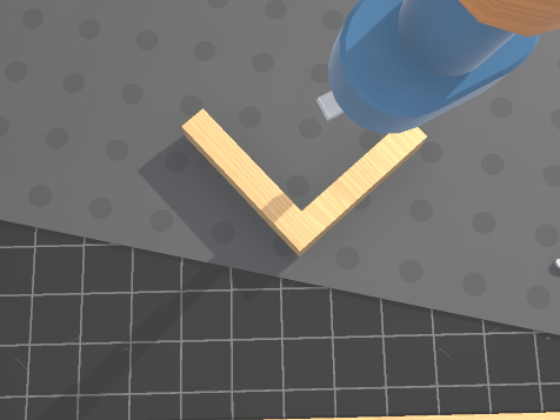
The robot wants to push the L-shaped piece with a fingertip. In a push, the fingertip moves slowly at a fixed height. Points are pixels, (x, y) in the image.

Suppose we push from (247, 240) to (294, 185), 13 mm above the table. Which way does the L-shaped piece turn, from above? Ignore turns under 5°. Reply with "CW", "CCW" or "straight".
straight
